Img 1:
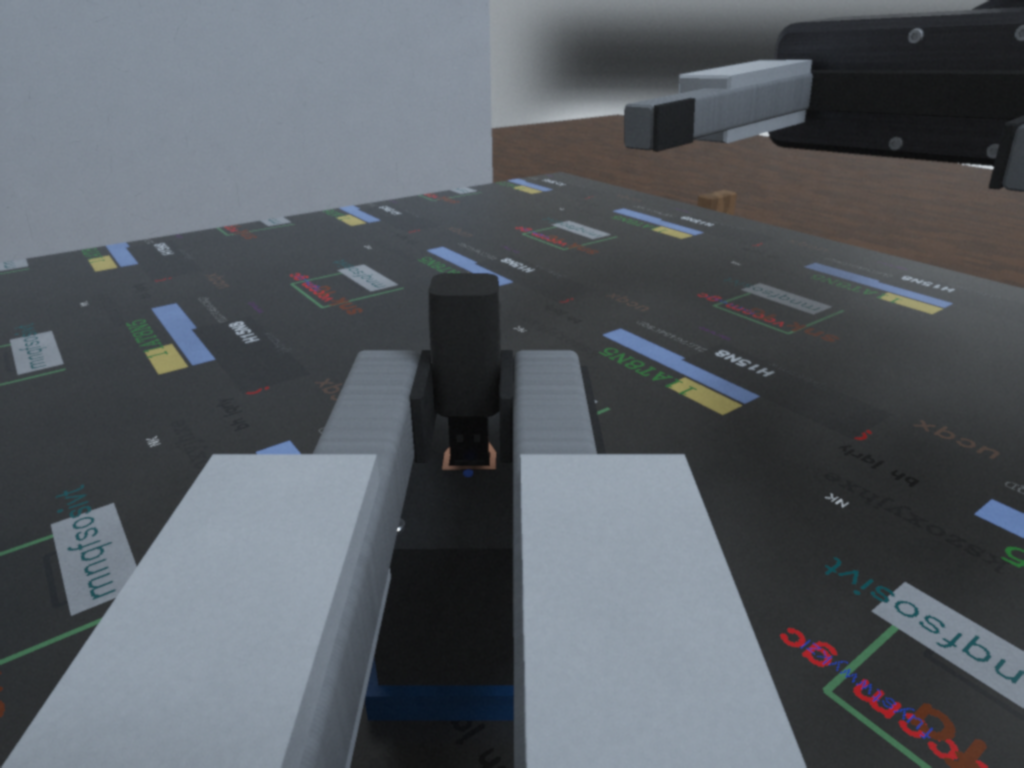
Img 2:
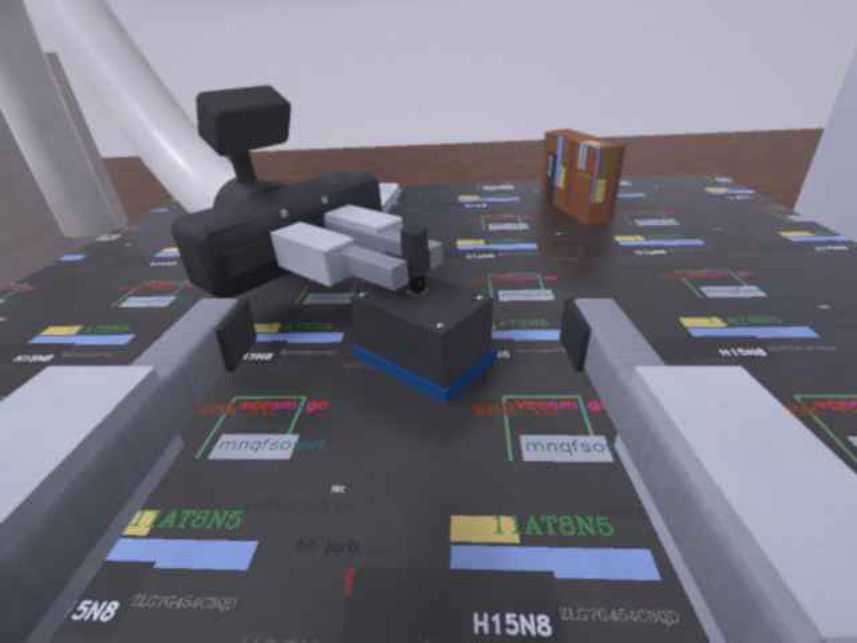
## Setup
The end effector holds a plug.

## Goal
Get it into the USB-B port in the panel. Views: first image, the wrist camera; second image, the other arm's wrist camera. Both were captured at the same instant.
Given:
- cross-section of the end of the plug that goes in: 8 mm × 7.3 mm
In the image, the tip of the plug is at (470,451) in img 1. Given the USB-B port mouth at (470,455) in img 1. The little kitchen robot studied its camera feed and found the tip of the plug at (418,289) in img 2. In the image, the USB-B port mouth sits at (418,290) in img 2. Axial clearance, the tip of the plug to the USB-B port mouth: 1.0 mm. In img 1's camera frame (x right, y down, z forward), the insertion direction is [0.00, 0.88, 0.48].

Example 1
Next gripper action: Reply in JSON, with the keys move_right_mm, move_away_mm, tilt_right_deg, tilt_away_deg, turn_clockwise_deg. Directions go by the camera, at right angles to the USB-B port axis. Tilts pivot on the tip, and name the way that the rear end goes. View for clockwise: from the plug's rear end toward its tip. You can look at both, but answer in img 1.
{"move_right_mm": 0.0, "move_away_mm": 0.0, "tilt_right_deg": 0, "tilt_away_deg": 0, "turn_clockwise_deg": 0}
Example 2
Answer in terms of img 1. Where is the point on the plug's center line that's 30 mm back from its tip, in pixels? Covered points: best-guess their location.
(465,321)
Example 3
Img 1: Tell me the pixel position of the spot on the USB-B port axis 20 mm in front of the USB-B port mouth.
(466,372)
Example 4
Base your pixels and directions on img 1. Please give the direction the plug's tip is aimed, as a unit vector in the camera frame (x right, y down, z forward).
[0.00, 0.88, 0.48]
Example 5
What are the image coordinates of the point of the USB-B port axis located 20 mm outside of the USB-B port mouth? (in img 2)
(415,260)
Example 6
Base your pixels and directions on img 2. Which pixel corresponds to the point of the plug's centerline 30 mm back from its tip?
(414,242)
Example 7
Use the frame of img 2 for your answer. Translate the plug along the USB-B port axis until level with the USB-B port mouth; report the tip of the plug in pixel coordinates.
(418,290)
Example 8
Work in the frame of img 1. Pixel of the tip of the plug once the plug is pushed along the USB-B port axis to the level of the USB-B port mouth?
(470,455)
